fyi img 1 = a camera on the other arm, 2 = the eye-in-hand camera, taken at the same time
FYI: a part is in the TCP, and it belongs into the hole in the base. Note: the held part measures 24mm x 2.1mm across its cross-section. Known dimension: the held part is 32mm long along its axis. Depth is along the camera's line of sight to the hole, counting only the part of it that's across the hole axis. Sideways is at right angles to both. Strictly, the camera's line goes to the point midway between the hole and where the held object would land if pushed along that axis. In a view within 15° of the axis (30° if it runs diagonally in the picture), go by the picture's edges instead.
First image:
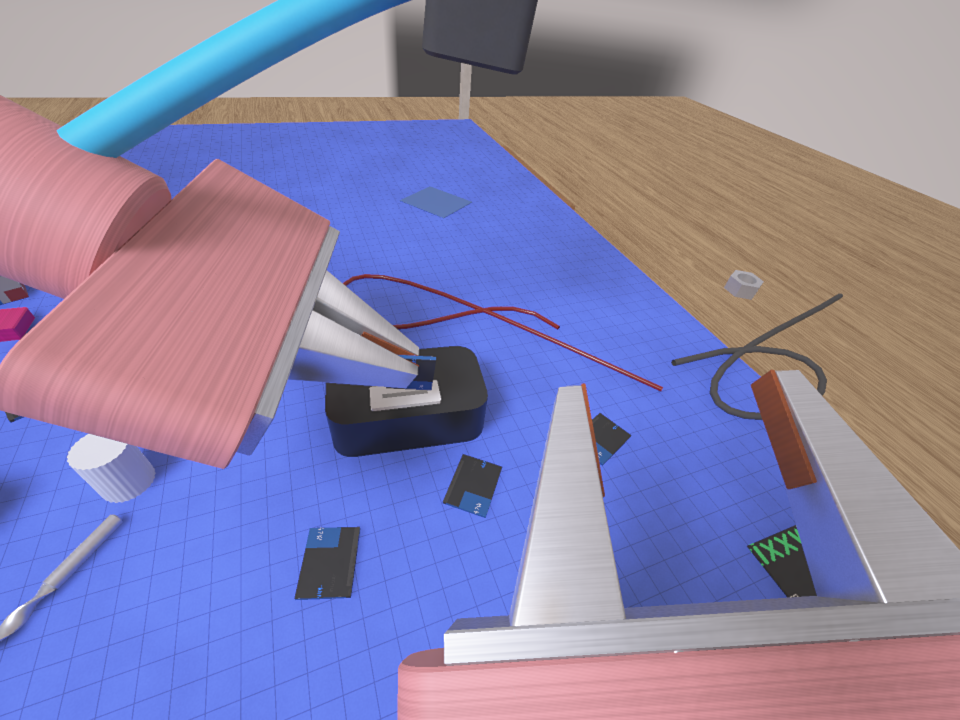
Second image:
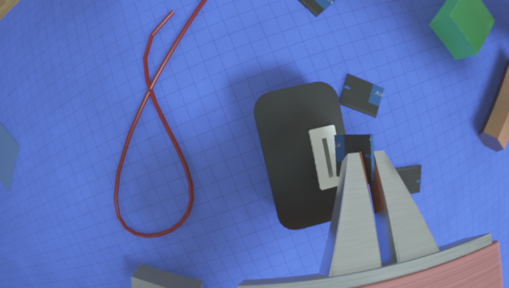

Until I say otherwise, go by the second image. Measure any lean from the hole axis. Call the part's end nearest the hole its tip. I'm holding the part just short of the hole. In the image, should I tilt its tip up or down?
Up

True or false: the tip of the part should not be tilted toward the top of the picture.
False

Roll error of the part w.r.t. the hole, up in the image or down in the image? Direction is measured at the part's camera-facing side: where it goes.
up

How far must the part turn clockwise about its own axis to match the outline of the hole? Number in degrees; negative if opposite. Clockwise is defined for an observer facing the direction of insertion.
-9.0

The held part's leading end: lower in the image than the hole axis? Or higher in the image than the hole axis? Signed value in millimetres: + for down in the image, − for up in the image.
-3.8

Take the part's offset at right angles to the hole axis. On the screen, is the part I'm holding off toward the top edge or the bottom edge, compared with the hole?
top

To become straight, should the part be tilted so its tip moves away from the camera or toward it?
It should be tilted so its tip moves away from the camera.
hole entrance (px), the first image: (405, 393)
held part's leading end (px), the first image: (409, 387)
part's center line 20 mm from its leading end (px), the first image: (410, 369)
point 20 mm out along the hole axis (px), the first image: (403, 368)
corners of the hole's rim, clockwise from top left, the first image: (382, 394), (427, 389), (428, 393), (382, 398)
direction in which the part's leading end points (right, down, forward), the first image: [-0.16, 0.51, 0.85]
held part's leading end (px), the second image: (336, 155)
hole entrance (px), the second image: (327, 158)
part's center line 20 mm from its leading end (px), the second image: (357, 158)
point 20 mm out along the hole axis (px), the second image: (338, 164)
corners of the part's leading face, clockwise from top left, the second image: (333, 134), (336, 134), (339, 175), (336, 176)
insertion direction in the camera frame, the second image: [0.00, -0.10, 0.99]
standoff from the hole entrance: 8.2 mm
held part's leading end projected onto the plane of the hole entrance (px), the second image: (332, 153)
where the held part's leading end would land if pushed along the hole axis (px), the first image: (409, 397)
